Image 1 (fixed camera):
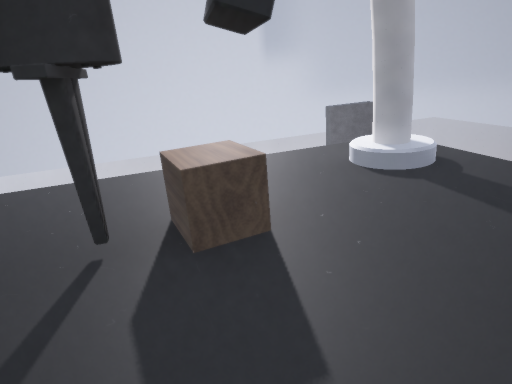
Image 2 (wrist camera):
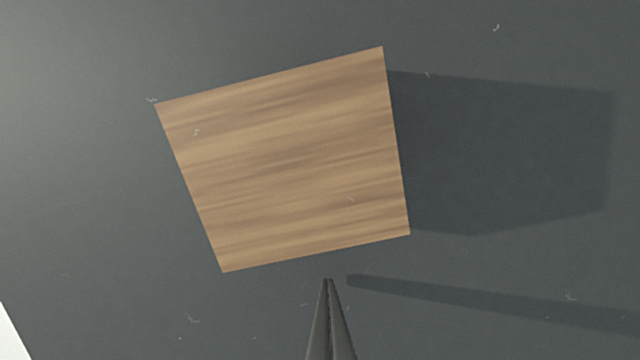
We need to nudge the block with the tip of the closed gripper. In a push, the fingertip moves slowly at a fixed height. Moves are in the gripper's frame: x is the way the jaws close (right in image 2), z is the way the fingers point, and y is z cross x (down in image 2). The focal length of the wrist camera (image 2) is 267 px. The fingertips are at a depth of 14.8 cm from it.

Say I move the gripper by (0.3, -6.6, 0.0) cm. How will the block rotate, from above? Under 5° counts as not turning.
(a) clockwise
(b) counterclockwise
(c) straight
b

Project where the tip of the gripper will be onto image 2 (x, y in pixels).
(328, 168)

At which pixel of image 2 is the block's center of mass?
(298, 154)

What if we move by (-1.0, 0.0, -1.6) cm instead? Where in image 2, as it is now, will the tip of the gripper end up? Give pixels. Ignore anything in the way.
(309, 306)
